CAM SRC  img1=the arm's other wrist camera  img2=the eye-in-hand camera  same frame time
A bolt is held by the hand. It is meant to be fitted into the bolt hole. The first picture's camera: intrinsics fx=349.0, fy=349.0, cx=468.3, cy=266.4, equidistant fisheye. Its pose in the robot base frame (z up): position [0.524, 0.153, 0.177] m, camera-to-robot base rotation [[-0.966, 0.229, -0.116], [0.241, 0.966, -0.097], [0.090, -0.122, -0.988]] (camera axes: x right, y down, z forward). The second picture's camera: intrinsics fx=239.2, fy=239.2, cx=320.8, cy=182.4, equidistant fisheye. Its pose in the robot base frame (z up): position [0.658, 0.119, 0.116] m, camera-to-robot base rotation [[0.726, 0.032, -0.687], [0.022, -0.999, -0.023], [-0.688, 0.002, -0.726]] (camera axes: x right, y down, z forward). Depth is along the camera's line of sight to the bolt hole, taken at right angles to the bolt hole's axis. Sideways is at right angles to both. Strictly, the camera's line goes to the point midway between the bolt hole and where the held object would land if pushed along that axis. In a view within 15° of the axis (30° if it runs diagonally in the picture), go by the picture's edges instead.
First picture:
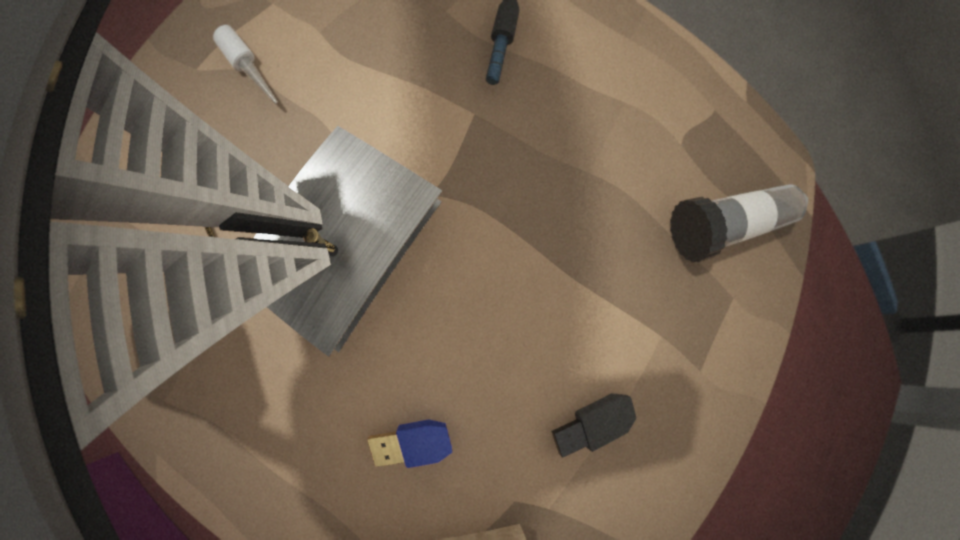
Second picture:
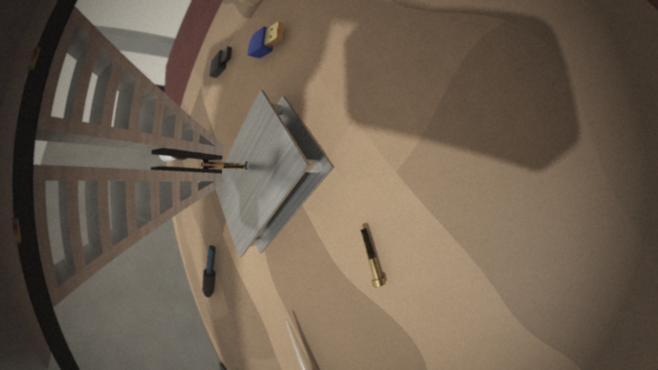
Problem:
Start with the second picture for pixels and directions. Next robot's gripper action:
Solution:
It's lined up and straight, so slide it straight in.
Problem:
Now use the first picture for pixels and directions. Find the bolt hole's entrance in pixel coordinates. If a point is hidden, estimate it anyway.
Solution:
(332, 250)
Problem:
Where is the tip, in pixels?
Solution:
(330, 248)
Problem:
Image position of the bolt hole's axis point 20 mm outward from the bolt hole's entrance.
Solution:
(313, 239)
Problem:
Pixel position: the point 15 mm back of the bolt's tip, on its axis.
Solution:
(316, 239)
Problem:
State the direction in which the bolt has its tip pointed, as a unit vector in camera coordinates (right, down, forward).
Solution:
[-0.09, 0.12, 0.99]
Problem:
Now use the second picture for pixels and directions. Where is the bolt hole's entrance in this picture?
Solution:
(246, 165)
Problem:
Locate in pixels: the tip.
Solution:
(243, 166)
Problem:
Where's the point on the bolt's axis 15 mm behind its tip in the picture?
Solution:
(214, 165)
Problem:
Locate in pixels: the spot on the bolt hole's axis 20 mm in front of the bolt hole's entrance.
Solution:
(207, 163)
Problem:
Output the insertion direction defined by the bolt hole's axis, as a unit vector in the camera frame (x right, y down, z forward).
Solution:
[0.69, 0.00, 0.73]
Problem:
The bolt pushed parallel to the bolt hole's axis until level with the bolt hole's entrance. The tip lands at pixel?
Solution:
(246, 166)
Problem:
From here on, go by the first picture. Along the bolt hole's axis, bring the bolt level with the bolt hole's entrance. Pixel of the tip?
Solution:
(332, 249)
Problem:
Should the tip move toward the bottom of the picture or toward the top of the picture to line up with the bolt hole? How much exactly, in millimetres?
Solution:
0.4 mm down
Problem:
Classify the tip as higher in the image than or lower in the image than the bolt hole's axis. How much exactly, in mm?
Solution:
0.4 mm higher
